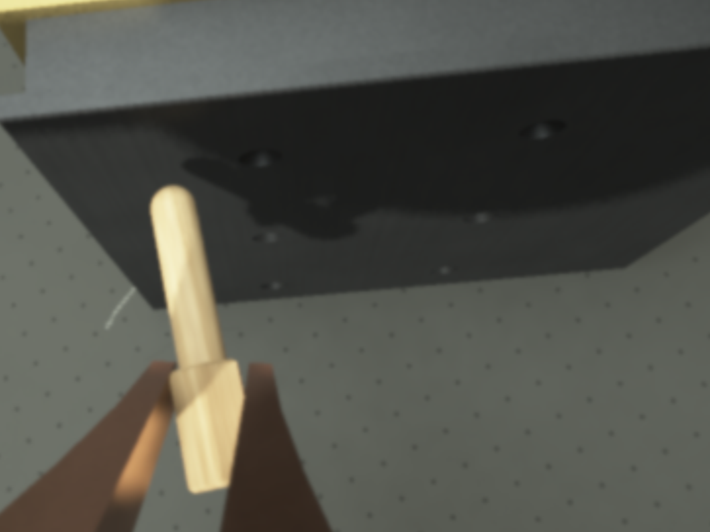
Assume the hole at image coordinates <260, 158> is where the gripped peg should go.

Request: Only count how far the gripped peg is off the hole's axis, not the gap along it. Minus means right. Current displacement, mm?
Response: 14.2 mm
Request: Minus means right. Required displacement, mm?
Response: -14.2 mm
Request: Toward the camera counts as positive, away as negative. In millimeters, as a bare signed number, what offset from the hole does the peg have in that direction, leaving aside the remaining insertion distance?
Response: 8.1
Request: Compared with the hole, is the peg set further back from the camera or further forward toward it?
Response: Further forward
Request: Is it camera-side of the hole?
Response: Yes.
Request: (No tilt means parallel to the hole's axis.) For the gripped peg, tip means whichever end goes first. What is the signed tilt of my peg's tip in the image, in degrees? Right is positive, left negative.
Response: -7°
